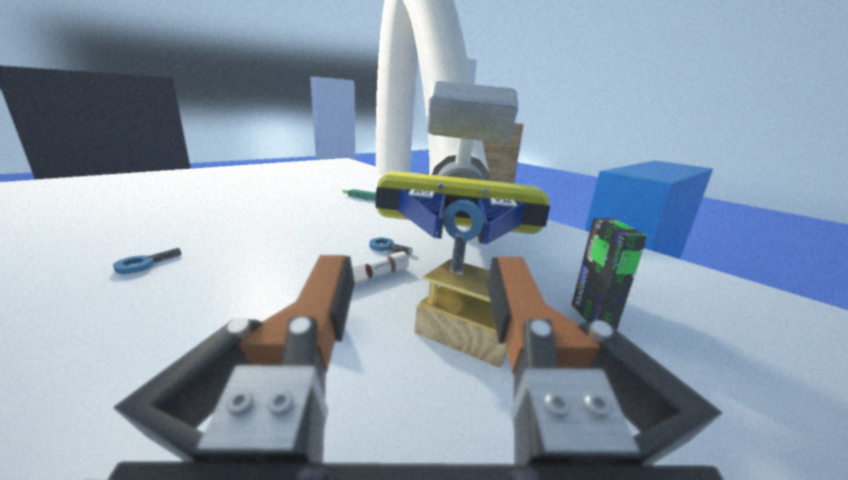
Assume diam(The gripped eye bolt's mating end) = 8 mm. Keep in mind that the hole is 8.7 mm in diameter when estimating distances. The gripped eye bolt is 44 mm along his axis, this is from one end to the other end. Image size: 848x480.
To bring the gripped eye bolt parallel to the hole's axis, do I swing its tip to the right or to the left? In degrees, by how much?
0°

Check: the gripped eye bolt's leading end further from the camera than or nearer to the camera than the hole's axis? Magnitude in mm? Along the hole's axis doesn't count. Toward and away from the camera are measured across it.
nearer, 0.1 mm
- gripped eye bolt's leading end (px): x=456, y=270
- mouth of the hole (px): x=456, y=271
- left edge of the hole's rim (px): x=449, y=270
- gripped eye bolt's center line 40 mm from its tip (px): x=464, y=208
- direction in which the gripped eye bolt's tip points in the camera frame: [-0.09, 0.94, 0.32]
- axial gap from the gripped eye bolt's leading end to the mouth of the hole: 0.2 mm
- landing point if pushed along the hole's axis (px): x=456, y=271
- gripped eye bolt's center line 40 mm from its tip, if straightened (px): x=464, y=208
